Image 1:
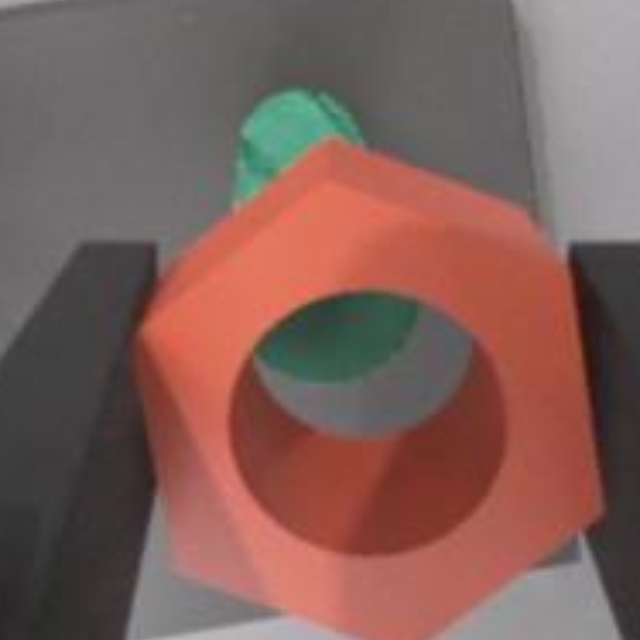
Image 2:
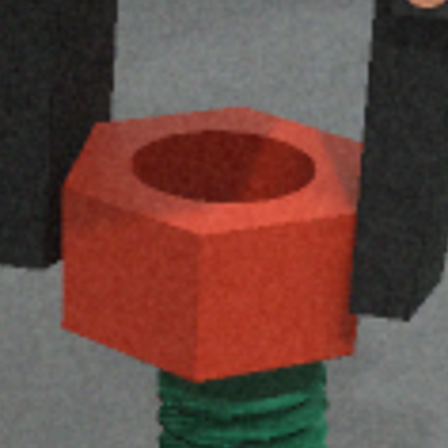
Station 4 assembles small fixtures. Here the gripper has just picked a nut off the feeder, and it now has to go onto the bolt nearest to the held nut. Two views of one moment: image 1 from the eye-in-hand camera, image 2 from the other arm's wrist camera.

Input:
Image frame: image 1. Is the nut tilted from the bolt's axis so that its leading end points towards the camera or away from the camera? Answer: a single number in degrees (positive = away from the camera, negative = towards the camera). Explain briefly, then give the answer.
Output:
If it were straight, the nut would be seen about 27° from end-on
It's seen about 23° from end-on
Its rear end leans 27 - 23 = 4° towards the camera, so its leading end points away from the camera
Answer: 4
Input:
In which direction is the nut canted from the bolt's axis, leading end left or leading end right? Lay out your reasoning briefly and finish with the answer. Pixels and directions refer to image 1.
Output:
Leading end at (360, 331)
10 mm back along its center line: (365, 396)
If it were straight, that would be at (378, 404)
The difference has a component of 11.1 px left
At about 16.05 px/mm, that's 11.1 / 16.05 = 0.7 mm
Its rear end leans asin(0.7 / 10) = 4° that way, so its leading end points right
Answer: right
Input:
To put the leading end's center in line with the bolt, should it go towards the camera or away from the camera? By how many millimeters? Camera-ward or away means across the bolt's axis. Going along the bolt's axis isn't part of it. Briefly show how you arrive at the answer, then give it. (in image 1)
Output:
Image 1: leading end at (360, 331), bolt at (325, 298)
Image 2: leading end at (217, 305), bolt at (241, 367)
Let g be the gap along the axis, d the offset away from image 1's camera, and s the offset to the right in image 1
s ≈ 2.1 mm
In image 1 it looks 2.8 mm out along the axis: 0.41 g + 0.91 d - 0.03 s = 2.8
In image 2 it looks 5.5 mm out along the axis: 0.91 g + 0.4 d + 0.04 s = 5.5
Solving: g = 5.7 mm, d = 0.6 mm
Answer: towards, 0.6 mm
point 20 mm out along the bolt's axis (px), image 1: (350, 443)
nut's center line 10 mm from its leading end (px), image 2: (221, 203)
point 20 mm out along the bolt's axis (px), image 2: (236, 155)
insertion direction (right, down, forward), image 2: [0.02, 0.96, 0.26]
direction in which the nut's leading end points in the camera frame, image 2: [-0.05, 0.94, 0.33]
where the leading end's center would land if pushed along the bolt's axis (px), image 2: (219, 364)
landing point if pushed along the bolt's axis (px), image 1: (353, 298)
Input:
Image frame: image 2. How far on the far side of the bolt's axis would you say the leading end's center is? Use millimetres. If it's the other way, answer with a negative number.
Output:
0.7
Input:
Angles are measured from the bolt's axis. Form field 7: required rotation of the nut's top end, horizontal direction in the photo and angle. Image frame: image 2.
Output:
Left, 4°
